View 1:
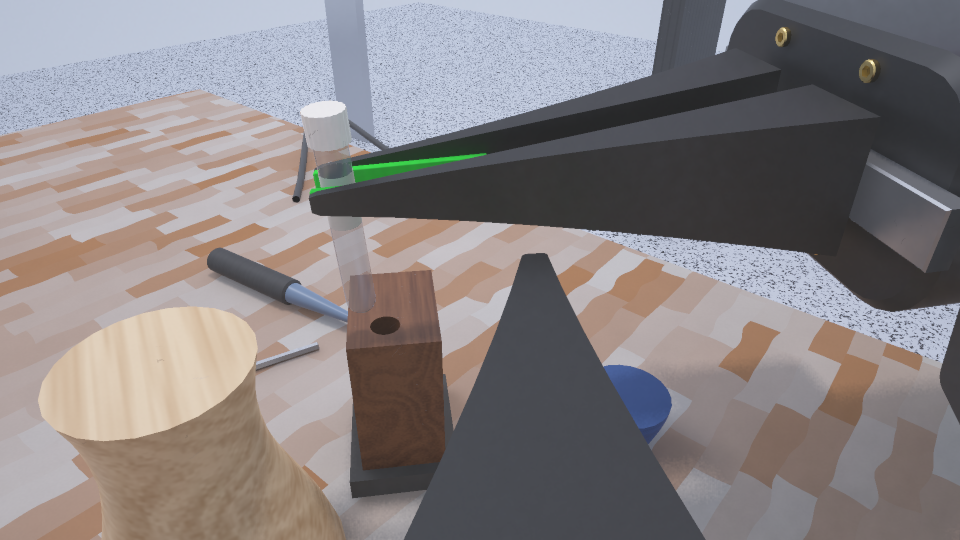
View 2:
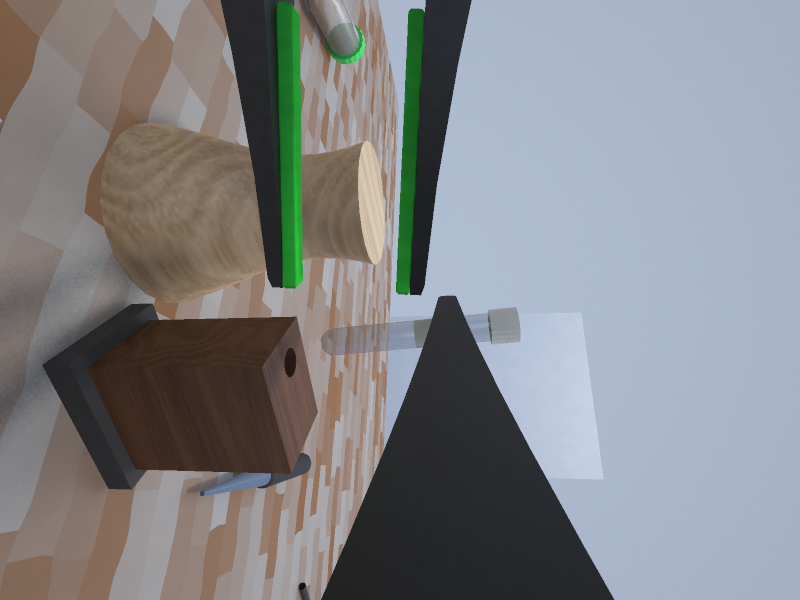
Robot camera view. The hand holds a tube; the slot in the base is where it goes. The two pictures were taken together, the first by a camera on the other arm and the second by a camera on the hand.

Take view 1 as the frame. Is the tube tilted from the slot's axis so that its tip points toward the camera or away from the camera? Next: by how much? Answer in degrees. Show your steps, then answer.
If it were straight, the tube would be seen about 54° from end-on
It's seen about 52° from end-on
Its tail end leans 54 - 52 = 2° toward the camera, so its tip points away from the camera
So: away, 2°
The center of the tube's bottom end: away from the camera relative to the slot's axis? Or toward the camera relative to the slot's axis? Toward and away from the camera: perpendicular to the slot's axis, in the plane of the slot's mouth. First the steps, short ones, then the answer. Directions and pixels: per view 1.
View 1: tip at (363, 309), slot at (385, 325)
View 2: tip at (321, 343), slot at (290, 362)
Let g be the gap along the axis, d the offset away from view 1's camera, and s the offset to the right in view 1
s ≈ -5.8 mm
In view 1 it looks 5.1 mm out along the axis: 0.8 g + 0.61 d + 0.01 s = 5.1
In view 2 it looks -5.8 mm across the axis (down is positive): 0.79 d + 0.62 s = -5.8
Solving: g = 8.6 mm, d = -2.8 mm
So: toward
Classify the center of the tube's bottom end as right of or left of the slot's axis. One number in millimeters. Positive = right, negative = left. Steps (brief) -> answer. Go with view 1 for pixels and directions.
Tip at (363, 309), slot at (385, 325)
Gap along the axis ≈ 8.6 mm
Pushed straight in, it lands at (365, 333)
Its miss has a component of 20.2 px left
Scale that way ≈ 3.49 px/mm
Offset = 20.2 / 3.49 = 5.8 mm
So: -5.8
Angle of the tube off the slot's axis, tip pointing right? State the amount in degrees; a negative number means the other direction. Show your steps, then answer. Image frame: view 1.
Tip at (363, 309)
50 mm back along its center line: (330, 144)
If it were straight, that would be at (343, 138)
The difference has a component of 13.3 px left
At about 4.36 px/mm, that's 13.3 / 4.36 = 3.1 mm
Its tail end leans asin(3.1 / 50) = 4° that way, so its tip points right
So: 4
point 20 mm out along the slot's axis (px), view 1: (379, 267)
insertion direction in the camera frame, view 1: [-0.01, 0.84, 0.54]
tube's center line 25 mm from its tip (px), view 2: (403, 335)
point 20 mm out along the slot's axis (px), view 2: (355, 361)
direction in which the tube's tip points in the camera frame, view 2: [-0.99, 0.10, 0.11]
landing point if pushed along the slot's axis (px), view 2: (294, 343)
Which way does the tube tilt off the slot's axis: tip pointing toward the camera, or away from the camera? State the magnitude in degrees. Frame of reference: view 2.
toward, 1°
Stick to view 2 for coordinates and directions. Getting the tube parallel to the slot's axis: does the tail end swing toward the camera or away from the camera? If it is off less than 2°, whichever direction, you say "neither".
neither
